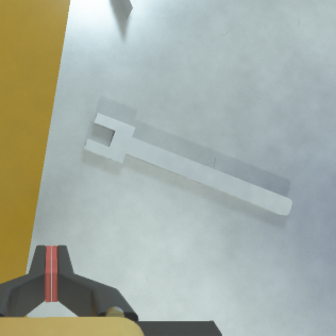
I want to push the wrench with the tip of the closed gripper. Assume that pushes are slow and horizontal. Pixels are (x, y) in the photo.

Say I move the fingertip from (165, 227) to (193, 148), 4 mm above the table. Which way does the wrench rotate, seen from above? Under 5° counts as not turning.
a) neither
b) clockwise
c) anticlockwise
c
